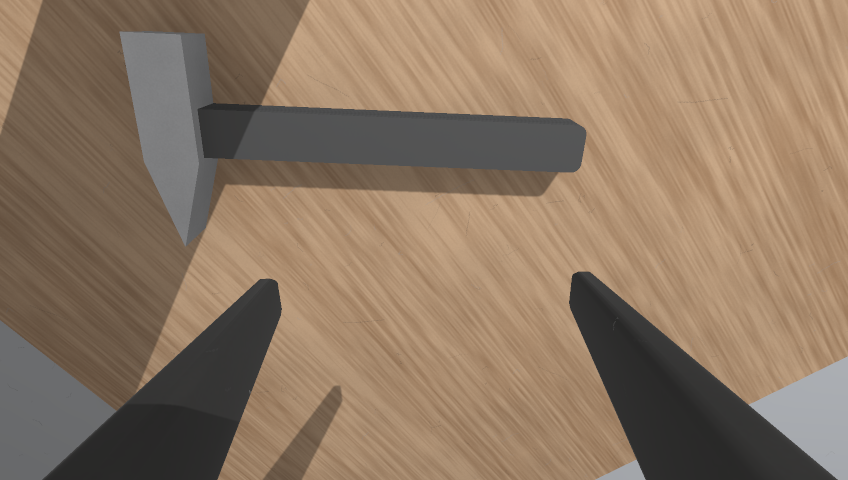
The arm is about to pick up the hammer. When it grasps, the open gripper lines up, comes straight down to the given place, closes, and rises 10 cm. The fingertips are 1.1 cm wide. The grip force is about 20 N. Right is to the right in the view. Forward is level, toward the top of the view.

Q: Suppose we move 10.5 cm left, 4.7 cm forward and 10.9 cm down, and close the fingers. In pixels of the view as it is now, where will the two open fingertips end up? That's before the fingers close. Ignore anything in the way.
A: (72, 53) and (242, 49)

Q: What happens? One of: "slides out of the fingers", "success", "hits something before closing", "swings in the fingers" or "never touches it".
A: success
